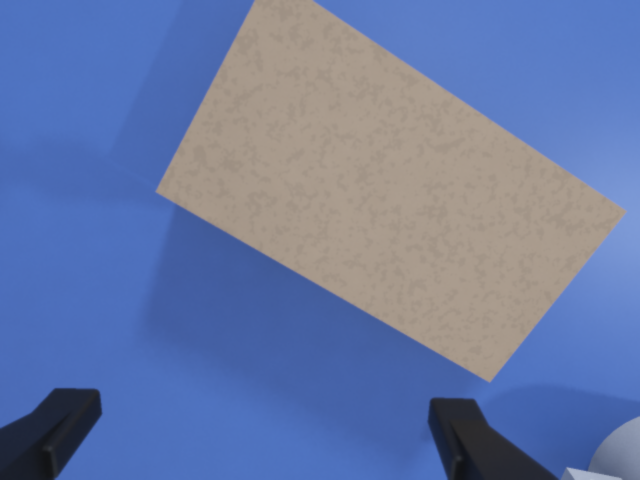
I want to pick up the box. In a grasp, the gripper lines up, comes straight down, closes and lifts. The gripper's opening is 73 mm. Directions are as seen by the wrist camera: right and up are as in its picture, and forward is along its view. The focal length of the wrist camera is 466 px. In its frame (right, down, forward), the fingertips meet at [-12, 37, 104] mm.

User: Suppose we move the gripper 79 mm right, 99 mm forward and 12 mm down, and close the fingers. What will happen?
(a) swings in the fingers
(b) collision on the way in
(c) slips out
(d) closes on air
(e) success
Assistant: c

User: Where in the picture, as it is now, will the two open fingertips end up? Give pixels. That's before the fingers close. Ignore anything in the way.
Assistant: [389, 349] and [556, 354]
